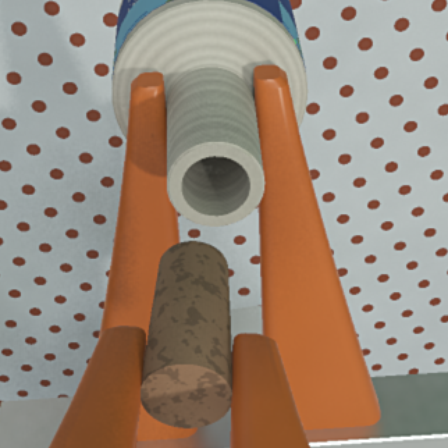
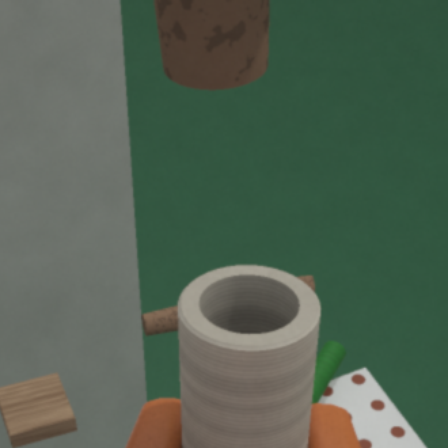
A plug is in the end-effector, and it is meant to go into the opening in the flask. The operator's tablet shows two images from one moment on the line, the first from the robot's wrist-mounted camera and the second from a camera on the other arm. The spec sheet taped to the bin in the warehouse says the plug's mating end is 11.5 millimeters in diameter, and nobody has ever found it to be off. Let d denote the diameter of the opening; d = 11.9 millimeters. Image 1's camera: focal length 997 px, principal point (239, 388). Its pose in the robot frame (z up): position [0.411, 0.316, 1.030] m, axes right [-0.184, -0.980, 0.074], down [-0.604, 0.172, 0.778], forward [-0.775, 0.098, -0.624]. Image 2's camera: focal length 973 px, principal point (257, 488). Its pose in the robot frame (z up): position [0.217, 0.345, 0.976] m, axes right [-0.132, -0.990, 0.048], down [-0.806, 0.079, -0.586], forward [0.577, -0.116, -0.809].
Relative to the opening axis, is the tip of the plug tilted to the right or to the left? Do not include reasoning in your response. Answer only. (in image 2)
Right
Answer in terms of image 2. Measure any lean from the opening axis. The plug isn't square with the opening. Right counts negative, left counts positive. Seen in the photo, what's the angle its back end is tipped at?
3°
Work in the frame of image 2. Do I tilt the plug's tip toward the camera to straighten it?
Yes.
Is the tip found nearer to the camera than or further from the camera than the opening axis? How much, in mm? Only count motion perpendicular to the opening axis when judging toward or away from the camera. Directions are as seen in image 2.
Further, 3 mm
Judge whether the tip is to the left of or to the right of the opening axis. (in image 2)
Left
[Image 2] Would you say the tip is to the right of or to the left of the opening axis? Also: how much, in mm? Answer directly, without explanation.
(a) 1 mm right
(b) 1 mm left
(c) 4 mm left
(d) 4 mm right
c
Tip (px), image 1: (193, 268)
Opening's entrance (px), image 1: (215, 186)
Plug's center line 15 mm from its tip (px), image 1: (189, 336)
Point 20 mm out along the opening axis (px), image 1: (220, 255)
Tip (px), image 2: (215, 65)
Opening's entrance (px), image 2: (249, 303)
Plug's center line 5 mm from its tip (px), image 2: (212, 13)
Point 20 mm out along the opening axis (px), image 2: (254, 141)
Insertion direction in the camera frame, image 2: [-0.03, 0.69, 0.72]
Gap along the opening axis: 27 mm
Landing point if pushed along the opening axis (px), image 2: (215, 289)
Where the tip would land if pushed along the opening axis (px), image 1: (190, 174)
